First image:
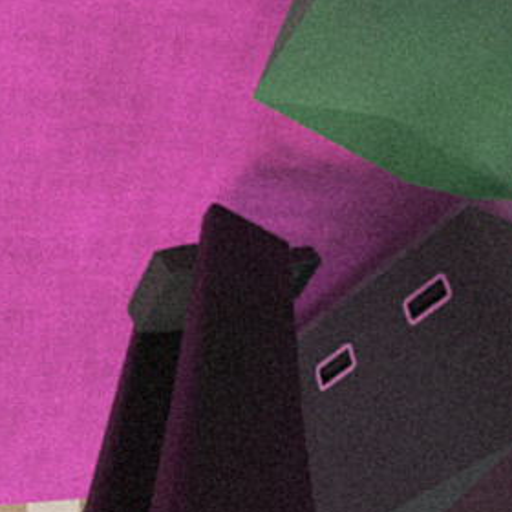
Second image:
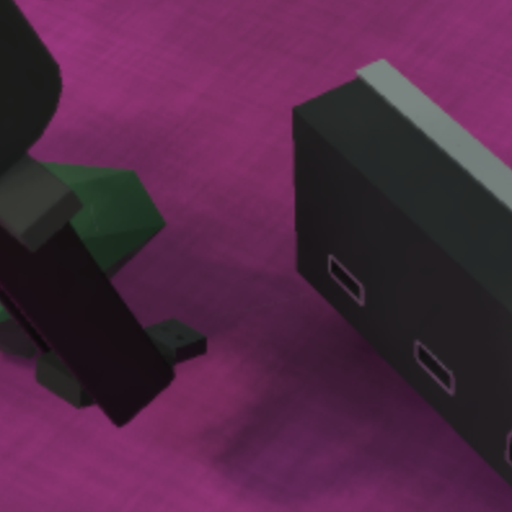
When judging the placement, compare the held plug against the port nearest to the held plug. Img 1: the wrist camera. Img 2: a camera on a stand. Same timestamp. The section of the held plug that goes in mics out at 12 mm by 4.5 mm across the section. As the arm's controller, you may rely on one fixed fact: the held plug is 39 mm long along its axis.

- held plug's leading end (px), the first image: (305, 272)
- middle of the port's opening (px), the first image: (426, 299)
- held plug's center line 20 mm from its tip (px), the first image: (230, 281)
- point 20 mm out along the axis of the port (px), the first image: (369, 281)
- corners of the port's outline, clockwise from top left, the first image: (406, 303), (441, 276), (448, 294), (412, 321)
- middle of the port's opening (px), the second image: (346, 279)
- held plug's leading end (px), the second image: (190, 335)
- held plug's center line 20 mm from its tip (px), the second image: (124, 359)
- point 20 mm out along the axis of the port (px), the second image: (277, 314)
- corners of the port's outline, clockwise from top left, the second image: (330, 257), (361, 287), (361, 302), (330, 272)
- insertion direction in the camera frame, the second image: [0.83, -0.38, 0.41]
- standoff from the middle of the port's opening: 43 mm
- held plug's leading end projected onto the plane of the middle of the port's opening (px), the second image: (341, 259)
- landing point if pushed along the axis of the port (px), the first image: (439, 313)

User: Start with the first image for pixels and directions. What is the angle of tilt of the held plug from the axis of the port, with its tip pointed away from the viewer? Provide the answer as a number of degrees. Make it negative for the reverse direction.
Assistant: 7

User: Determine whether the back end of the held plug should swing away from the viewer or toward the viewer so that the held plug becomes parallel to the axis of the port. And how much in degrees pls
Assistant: 7 degrees away

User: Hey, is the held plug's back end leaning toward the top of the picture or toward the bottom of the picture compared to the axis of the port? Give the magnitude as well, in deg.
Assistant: 17 degrees down

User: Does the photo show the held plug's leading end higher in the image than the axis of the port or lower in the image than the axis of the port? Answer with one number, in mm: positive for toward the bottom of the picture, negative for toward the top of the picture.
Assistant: 2

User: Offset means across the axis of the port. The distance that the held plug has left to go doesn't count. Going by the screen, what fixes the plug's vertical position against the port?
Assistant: Bring it higher

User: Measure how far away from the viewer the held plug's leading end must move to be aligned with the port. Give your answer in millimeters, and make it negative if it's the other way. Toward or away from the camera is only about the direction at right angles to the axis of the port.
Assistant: 5

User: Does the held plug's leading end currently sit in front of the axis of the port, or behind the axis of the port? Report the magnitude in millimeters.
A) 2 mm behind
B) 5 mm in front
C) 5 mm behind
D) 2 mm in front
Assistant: B

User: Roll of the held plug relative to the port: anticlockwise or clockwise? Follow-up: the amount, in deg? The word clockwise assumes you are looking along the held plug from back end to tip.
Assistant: 11 degrees anticlockwise

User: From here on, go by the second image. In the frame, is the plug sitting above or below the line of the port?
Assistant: Above
